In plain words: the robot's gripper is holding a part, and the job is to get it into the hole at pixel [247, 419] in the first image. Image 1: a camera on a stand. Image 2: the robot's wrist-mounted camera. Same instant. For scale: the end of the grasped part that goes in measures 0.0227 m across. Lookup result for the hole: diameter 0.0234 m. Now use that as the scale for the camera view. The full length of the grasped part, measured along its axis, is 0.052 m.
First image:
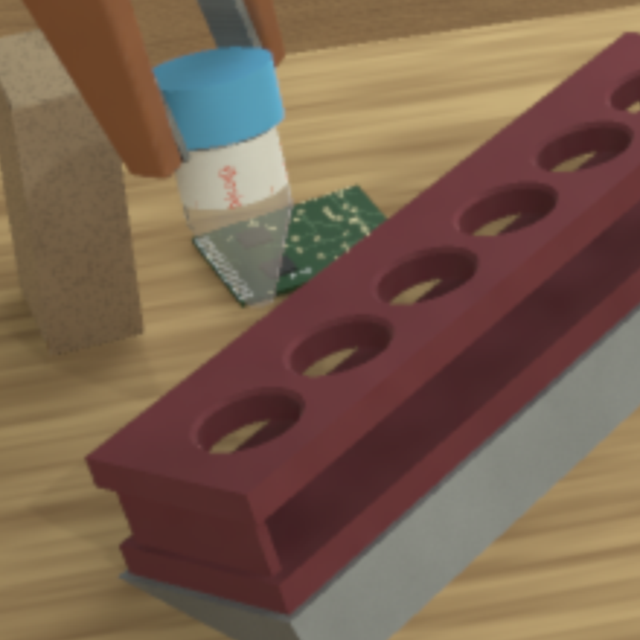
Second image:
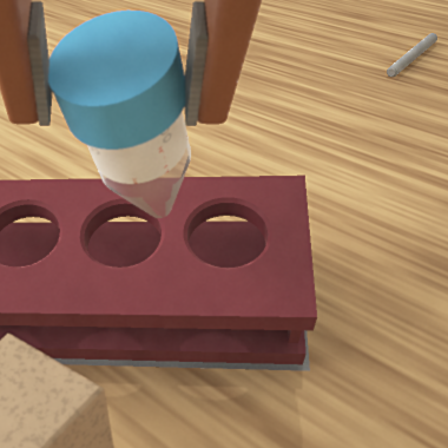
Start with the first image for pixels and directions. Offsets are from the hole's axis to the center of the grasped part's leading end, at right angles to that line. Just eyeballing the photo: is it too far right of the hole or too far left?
It's too far right.

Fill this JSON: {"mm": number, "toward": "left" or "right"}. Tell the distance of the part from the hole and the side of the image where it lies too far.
{"mm": 10.8, "toward": "right"}

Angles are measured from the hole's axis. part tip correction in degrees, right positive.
5

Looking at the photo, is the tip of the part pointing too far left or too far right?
It's pointing too far left.

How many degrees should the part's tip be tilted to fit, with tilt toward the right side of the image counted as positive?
5°

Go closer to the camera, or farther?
Closer.

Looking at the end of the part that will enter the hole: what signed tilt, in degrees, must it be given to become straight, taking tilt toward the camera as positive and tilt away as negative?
-5°
